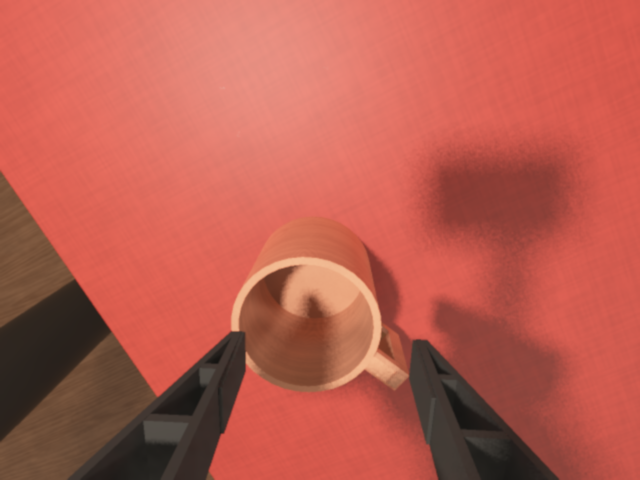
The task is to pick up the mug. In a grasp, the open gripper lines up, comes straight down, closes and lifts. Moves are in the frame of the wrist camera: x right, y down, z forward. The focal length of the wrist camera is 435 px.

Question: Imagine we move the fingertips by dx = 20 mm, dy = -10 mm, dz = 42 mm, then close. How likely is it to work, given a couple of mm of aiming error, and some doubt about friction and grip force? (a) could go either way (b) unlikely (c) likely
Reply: c
